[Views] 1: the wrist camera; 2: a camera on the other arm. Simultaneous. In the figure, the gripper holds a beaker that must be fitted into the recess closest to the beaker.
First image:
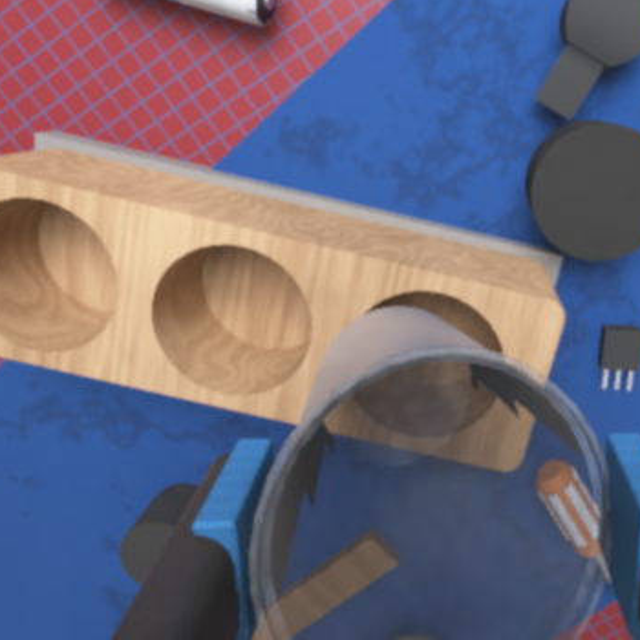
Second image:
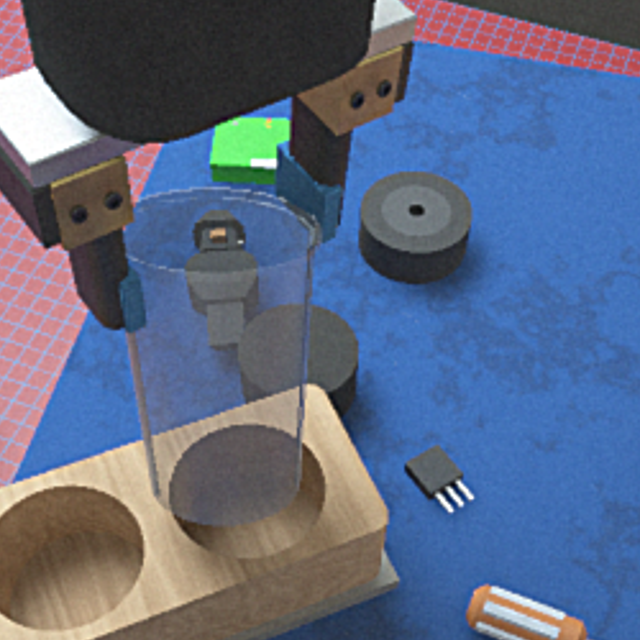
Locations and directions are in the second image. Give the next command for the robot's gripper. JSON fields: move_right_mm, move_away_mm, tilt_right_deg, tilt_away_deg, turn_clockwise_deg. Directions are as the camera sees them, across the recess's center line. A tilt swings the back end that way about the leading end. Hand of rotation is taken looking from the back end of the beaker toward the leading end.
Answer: {"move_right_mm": 6.5, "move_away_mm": 2.7, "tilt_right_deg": -5, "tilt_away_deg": -21, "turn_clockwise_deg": 0}
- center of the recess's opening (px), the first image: (423, 366)
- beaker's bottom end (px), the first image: (396, 386)
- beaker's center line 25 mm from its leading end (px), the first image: (405, 413)
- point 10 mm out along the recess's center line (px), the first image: (420, 383)
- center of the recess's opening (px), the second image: (247, 488)
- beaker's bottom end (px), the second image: (225, 478)
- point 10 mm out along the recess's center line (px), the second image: (245, 472)
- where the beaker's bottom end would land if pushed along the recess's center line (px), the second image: (229, 498)
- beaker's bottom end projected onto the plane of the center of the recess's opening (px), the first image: (402, 364)
